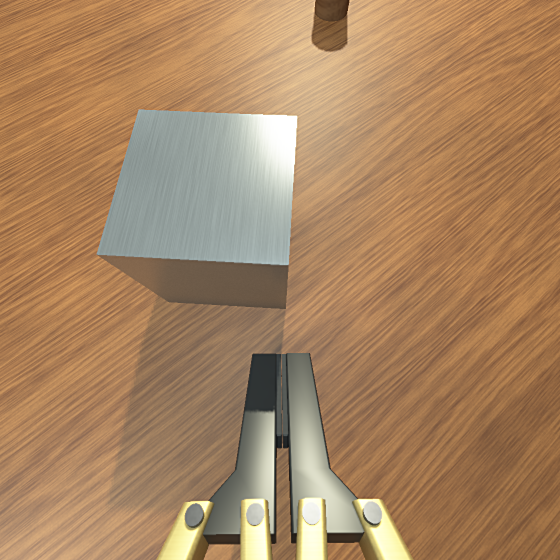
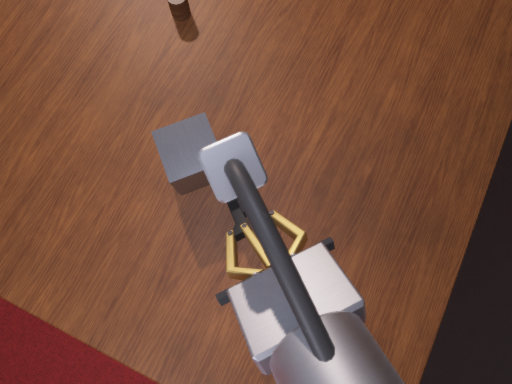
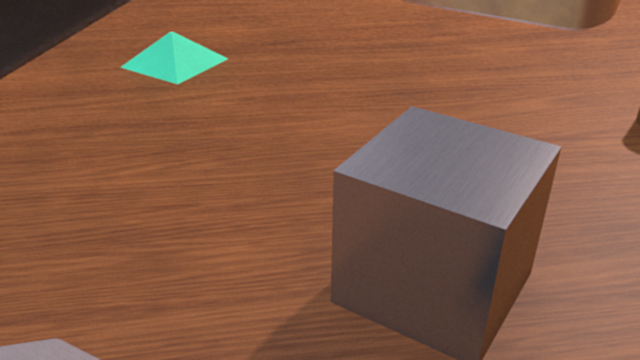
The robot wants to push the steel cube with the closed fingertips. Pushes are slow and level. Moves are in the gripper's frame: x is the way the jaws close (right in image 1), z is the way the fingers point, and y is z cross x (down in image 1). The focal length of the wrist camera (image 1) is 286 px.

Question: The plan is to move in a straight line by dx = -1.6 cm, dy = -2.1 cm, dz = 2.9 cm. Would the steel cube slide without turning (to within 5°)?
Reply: Yes.

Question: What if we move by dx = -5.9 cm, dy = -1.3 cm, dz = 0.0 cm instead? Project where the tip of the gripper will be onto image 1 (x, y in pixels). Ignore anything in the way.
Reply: [126, 340]

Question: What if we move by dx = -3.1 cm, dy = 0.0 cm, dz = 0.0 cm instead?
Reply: [205, 361]

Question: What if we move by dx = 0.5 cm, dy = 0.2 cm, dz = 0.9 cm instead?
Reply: [292, 347]
